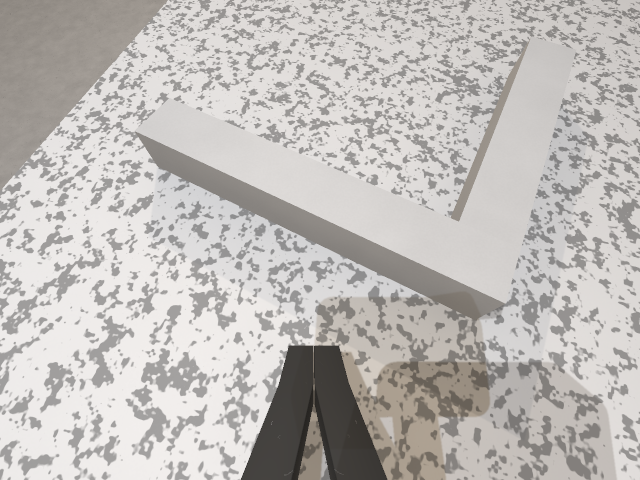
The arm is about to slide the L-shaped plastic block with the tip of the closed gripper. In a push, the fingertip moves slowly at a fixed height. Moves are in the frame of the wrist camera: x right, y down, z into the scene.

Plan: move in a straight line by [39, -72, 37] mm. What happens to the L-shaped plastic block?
It slides along with almost no turn.
